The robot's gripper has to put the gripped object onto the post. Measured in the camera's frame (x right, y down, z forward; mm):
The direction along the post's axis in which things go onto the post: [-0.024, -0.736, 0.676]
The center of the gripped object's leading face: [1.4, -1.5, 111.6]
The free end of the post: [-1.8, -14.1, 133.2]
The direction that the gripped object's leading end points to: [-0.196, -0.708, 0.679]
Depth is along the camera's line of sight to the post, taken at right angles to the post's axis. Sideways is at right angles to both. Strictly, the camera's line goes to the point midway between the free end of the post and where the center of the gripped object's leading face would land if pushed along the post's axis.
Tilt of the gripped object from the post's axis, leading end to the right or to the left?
Left

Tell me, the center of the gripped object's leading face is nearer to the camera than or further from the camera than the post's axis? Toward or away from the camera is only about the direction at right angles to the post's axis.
Nearer

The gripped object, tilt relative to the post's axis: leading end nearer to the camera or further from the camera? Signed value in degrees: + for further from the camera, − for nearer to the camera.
1

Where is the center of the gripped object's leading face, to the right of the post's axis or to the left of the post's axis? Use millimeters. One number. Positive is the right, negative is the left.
2.7
